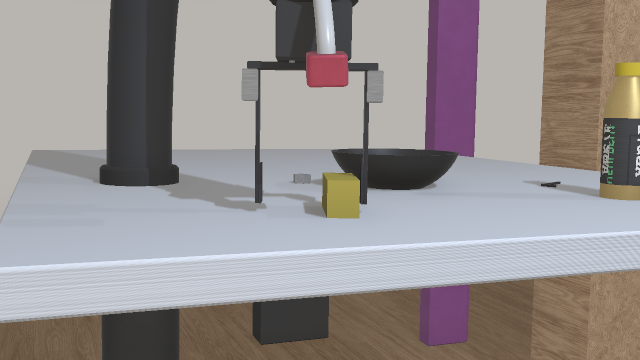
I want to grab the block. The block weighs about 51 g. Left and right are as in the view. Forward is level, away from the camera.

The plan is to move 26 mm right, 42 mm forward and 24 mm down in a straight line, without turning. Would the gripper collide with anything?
Yes
